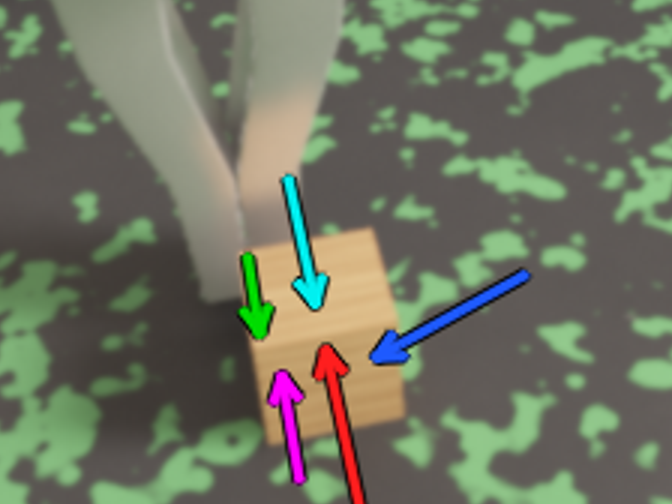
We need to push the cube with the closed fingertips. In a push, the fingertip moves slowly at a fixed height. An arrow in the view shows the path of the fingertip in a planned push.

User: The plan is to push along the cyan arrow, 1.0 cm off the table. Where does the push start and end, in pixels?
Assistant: From [288, 179] to [315, 303]

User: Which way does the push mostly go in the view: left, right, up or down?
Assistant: down

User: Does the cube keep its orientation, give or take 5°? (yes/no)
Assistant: yes
